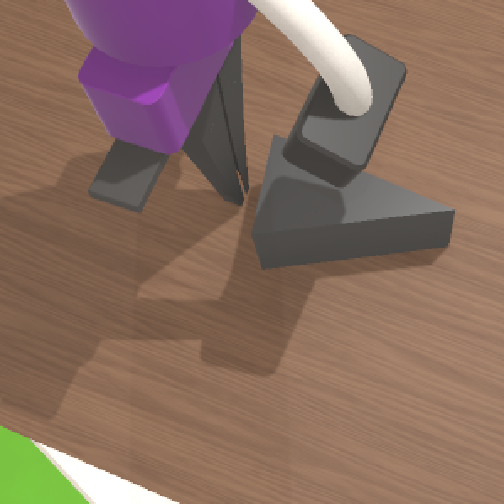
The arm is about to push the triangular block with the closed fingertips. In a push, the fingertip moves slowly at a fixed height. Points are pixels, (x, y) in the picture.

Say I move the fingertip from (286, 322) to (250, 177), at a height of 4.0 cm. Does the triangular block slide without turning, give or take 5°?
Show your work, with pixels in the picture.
In the picture, it goes mostly up.
The center of mass is at (328, 211). Projected to the push's height, it's at (326, 196).
The push's line passes left of the center of mass.
Pushing up, left of the center of mass, turns it clockwise.
Answer: No.
